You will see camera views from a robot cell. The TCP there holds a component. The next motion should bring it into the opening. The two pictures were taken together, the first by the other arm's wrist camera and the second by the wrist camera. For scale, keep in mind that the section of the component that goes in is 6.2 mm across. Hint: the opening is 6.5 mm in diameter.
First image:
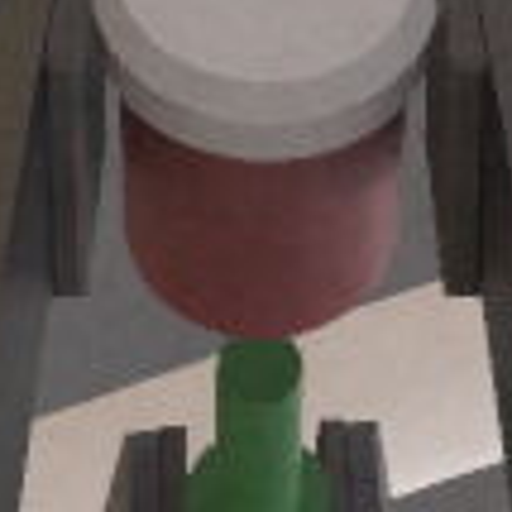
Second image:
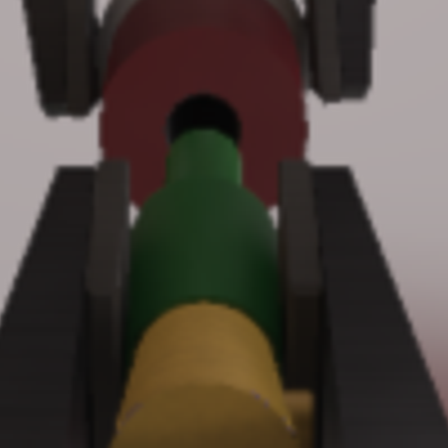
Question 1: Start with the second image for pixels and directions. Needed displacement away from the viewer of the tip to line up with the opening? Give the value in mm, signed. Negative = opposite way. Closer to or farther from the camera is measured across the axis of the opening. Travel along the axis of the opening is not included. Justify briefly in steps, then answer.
The second image: tip at (203, 165), opening at (203, 130)
The first image: tip at (260, 364), opening at (261, 209)
Let g be the gap along the axis, d the offset away from the second image's camera, and s the offset to the right in the second image
s ≈ 0.0 mm
In the second image it looks 2.7 mm out along the axis: 0.34 g + 0.94 d = 2.7
In the first image it looks 10.0 mm out along the axis: 0.59 g - 0.8 d - 0.06 s = 10.0
Solving: g = 14.0 mm, d = -2.2 mm
Answer: 2.2
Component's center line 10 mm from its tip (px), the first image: (258, 448)
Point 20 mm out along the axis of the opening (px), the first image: (257, 387)
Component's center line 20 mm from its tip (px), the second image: (203, 270)
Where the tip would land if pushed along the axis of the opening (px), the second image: (203, 107)
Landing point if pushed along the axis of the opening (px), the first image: (262, 237)
